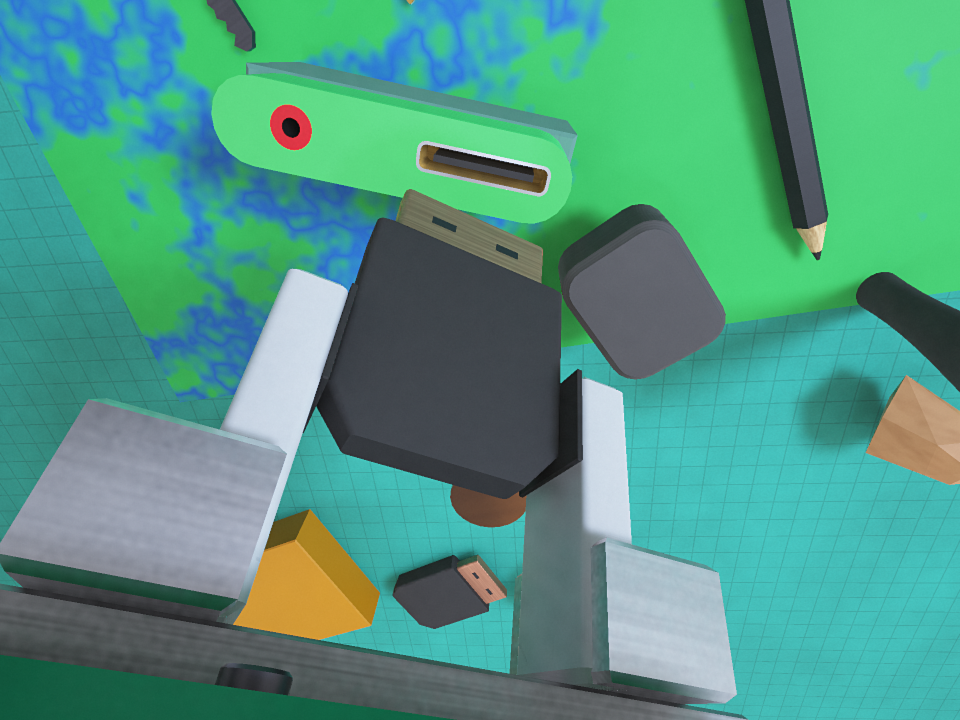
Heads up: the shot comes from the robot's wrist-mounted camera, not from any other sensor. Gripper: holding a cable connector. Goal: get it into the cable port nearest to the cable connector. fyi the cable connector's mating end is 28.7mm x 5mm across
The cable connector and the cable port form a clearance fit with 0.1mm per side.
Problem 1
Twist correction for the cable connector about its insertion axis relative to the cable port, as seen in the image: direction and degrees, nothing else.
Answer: counterclockwise 17°

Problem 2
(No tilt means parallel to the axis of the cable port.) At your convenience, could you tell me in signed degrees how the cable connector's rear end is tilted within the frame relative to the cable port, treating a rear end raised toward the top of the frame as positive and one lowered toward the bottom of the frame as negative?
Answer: -25°

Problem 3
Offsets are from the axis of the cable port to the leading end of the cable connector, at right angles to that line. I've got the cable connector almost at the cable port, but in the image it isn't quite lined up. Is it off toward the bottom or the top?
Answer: bottom

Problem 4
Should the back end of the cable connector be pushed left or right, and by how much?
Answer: Right, 2°
